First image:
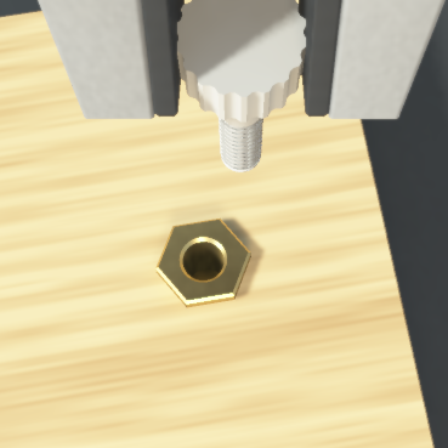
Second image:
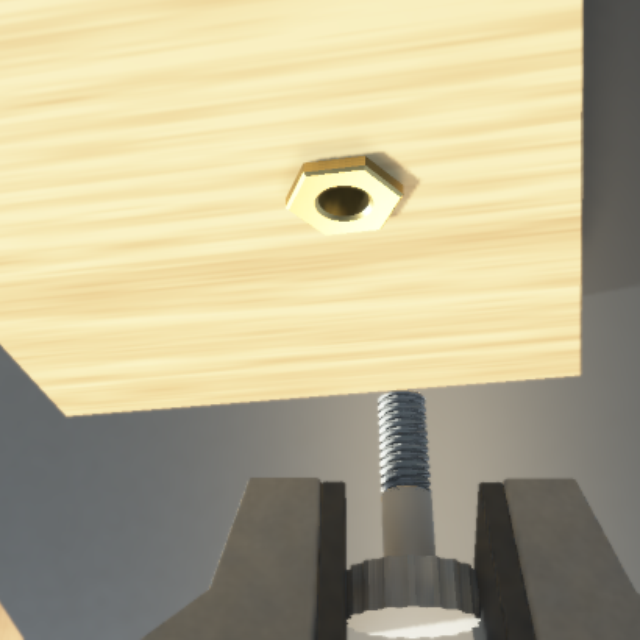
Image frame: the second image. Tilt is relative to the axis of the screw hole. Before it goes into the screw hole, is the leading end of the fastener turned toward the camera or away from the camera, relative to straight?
toward
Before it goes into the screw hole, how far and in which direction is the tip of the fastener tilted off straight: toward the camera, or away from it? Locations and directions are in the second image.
2° toward the camera
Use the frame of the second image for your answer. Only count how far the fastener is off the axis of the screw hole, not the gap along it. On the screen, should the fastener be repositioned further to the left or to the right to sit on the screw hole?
It should be repositioned further to the left.
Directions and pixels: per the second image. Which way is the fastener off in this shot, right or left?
It's off to the right.
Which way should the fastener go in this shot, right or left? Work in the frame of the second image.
It should go left.
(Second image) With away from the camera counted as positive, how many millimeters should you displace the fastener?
1.6 mm
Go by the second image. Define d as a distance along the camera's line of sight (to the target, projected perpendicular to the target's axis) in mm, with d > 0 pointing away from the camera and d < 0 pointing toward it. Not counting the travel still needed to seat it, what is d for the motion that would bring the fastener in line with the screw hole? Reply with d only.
1.6
